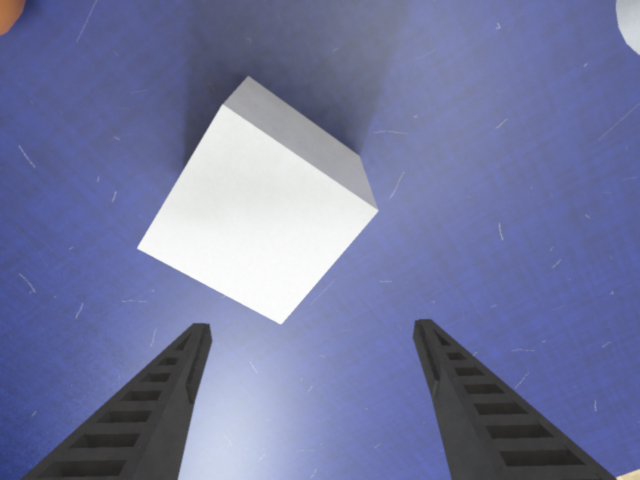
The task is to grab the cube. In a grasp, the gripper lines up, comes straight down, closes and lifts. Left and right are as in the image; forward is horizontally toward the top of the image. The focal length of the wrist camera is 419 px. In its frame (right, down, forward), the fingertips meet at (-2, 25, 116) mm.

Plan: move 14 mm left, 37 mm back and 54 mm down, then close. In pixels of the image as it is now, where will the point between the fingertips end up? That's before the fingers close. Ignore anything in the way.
(280, 313)

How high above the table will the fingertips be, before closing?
59 mm

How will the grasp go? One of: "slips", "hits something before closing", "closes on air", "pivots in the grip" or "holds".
slips
